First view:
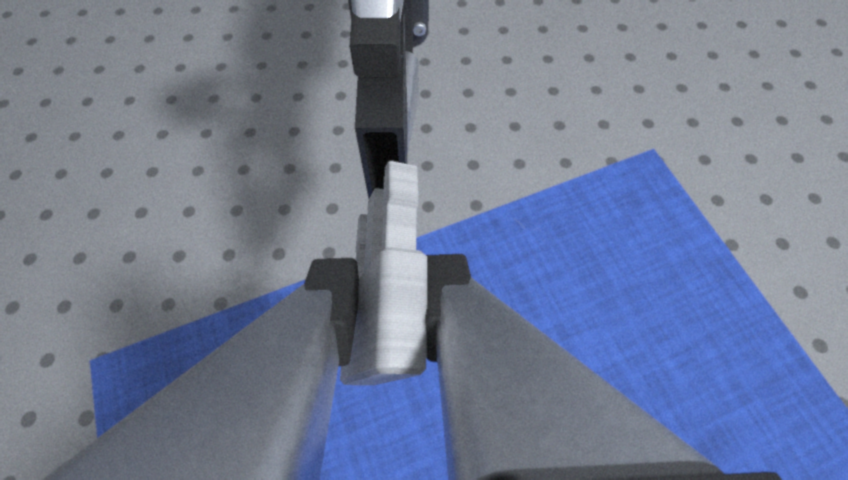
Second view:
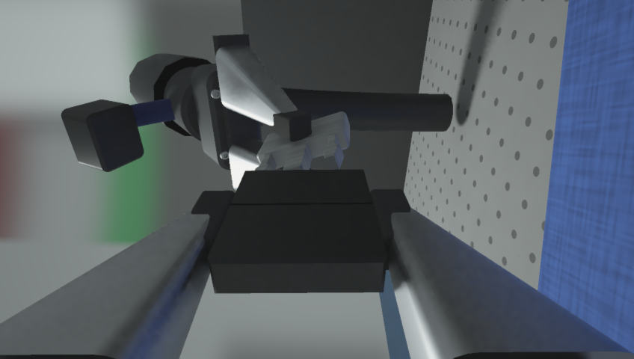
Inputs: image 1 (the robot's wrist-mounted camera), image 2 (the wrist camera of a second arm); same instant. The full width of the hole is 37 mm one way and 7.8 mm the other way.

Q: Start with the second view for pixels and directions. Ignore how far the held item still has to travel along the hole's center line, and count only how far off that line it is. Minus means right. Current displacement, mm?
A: 3.8 mm
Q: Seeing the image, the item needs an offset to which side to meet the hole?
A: The right
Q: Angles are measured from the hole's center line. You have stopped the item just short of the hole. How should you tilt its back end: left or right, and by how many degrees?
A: Left, 5°
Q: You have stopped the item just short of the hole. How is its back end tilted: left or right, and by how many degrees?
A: Right, 5°
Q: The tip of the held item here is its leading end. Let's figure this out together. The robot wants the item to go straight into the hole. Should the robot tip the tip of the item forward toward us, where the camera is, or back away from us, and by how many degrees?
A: Forward toward us, 2 degrees.
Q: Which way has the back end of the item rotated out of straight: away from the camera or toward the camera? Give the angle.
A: Toward the camera, 2°
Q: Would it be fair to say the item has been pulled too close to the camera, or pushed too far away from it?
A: pushed
